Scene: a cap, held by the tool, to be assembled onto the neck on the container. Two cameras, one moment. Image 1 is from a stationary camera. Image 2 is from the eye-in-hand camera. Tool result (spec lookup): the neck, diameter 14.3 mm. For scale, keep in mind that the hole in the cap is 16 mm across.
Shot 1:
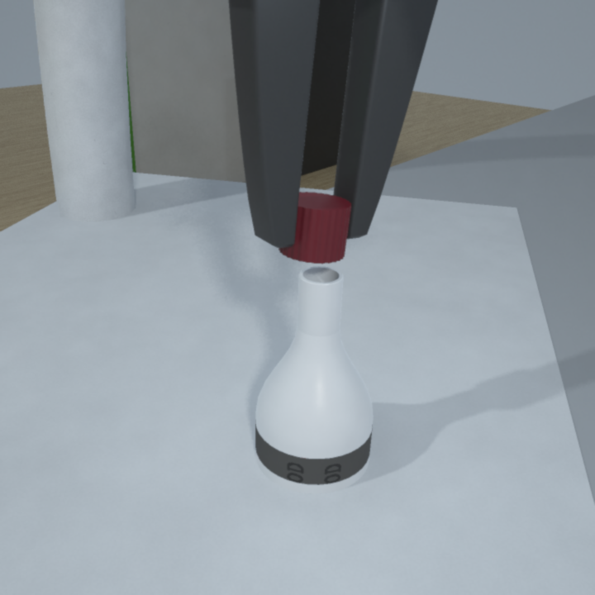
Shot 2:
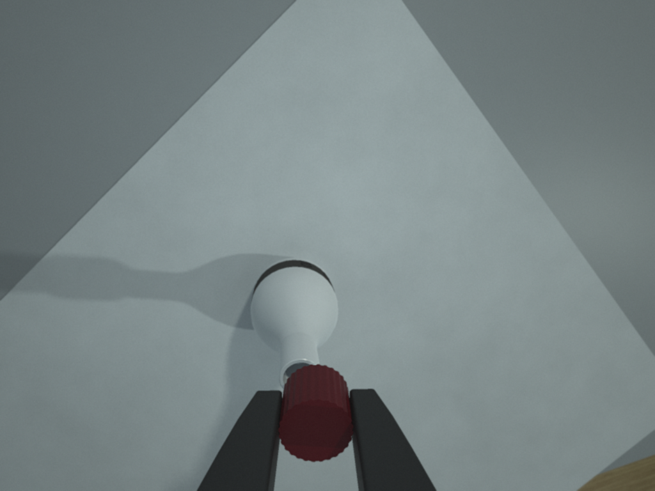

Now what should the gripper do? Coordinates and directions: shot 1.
Tilt the cap's back end 4 deg left and 3 deg to the near side, pivoting on its leading end. Shift the cap 3.3 mm right and 3.0 mm to the far side. Then push it straight on.
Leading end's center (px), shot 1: (311, 252)
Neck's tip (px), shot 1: (321, 274)
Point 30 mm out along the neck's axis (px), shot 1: (325, 183)
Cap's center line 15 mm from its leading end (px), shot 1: (316, 204)
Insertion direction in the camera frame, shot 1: [-0.03, 0.89, 0.45]
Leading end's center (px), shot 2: (315, 392)
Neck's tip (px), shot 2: (300, 377)
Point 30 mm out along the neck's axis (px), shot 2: (306, 447)
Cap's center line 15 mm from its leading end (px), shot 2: (316, 427)
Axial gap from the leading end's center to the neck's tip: 8.9 mm
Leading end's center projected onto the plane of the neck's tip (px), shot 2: (313, 375)
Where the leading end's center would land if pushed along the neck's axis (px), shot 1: (310, 278)
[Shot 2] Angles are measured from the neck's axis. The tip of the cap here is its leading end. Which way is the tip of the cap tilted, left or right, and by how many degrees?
Right, 5 degrees
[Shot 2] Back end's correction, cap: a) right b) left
a
